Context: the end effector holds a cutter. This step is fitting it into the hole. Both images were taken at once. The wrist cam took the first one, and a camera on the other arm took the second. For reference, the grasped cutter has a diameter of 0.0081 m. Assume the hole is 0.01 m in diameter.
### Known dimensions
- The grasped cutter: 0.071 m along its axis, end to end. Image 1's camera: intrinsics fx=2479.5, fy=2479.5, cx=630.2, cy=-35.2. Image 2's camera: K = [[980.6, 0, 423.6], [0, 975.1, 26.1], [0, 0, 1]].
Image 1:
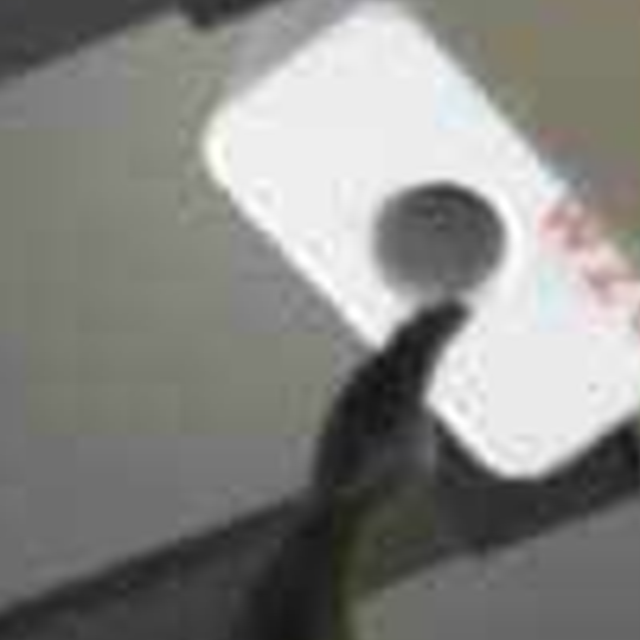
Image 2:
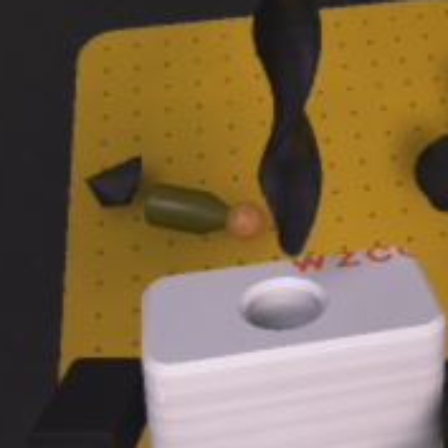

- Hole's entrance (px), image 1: (444, 244)
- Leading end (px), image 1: (427, 328)
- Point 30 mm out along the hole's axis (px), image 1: (387, 459)
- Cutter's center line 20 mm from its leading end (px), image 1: (355, 499)
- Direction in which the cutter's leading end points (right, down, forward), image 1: [0.16, -0.42, 0.89]
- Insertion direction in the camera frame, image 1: [0.05, -0.36, 0.93]
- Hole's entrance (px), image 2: (283, 302)
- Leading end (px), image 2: (291, 236)
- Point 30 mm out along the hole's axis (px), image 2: (276, 96)
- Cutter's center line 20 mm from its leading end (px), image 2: (288, 104)
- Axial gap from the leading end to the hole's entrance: 10.4 mm
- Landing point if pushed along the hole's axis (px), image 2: (293, 305)
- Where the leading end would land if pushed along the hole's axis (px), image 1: (445, 261)

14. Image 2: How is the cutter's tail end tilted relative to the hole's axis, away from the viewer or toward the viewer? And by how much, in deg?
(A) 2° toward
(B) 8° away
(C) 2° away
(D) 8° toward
D

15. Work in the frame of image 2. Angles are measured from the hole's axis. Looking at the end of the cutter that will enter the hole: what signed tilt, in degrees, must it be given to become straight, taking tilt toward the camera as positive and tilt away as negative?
8°

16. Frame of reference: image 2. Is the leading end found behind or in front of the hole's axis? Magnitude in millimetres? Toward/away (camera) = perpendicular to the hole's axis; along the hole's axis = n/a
0.7 mm in front
